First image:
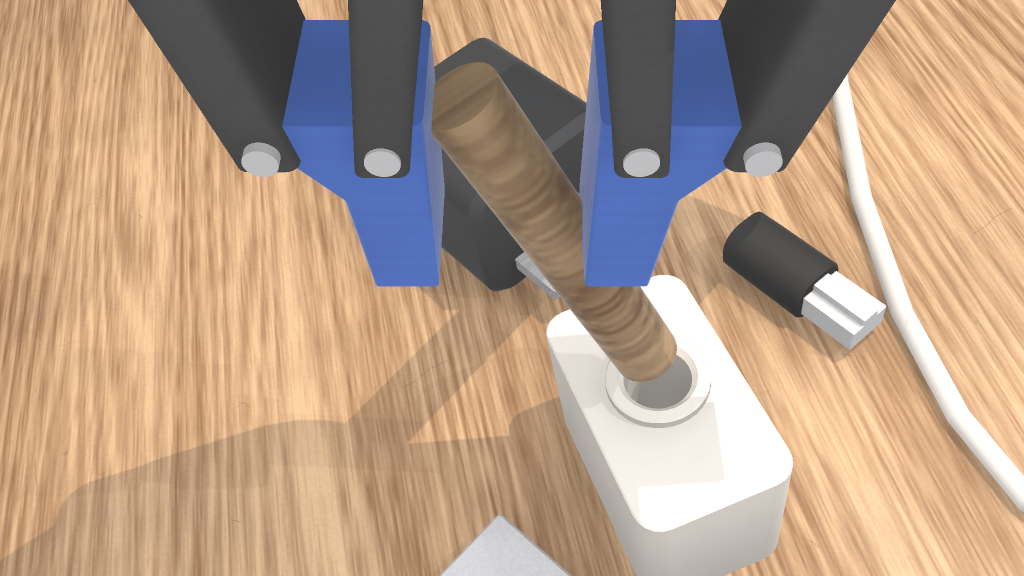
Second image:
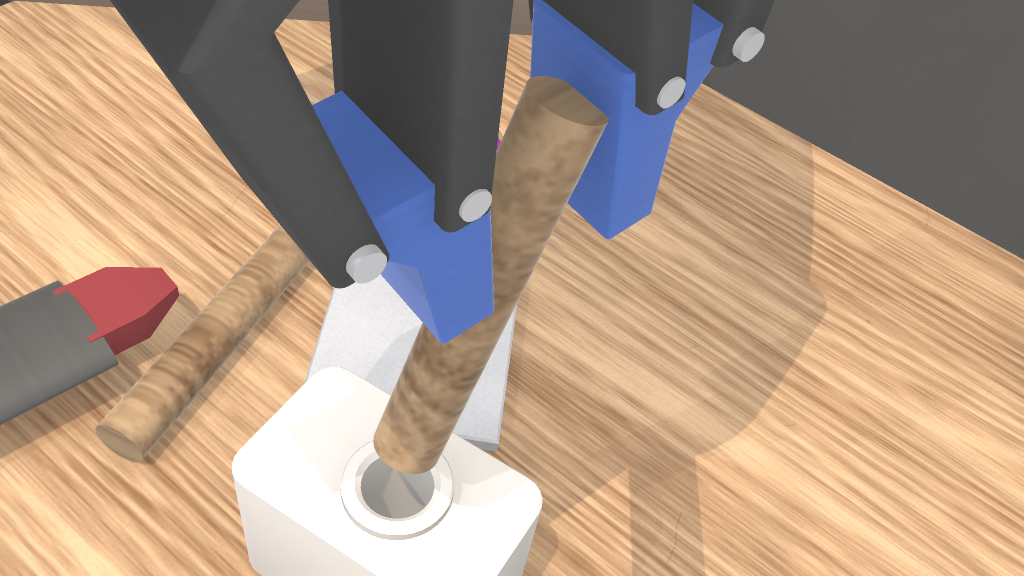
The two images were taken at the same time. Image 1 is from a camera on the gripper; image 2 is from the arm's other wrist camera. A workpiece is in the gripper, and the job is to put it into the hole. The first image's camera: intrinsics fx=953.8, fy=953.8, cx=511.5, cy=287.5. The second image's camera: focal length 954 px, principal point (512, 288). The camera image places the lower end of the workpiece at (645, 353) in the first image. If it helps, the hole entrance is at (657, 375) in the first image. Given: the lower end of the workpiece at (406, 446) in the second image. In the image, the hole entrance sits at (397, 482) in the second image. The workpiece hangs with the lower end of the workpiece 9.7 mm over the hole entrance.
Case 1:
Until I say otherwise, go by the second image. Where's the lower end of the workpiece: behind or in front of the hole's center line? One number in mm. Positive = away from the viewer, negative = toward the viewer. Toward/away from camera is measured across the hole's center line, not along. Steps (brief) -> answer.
The second image: tip at (406, 446), hole at (397, 482)
The first image: tip at (645, 353), hole at (657, 375)
Let g be the gap along the axis, d the offset away from the second image's camera, and s the offset to the right in the second image
s ≈ 1.2 mm
In the second image it looks 6.3 mm out along the axis: 0.49 g + 0.87 d - 0.01 s = 6.3
In the first image it looks 4.3 mm out along the axis: 0.51 g - 0.71 d + 0.48 s = 4.3
Solving: g = 9.8 mm, d = 1.8 mm
Answer: 1.8
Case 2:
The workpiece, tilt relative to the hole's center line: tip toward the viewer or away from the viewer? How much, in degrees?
11° toward
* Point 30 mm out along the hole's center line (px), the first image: (652, 286)
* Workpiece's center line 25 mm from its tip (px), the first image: (594, 282)
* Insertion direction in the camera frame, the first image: [0.15, 0.59, 0.79]
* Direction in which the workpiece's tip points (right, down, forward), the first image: [0.46, 0.54, 0.71]
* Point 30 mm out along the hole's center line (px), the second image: (403, 388)
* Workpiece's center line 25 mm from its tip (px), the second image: (453, 346)
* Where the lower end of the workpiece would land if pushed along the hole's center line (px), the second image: (404, 474)
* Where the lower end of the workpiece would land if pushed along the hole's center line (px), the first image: (647, 379)
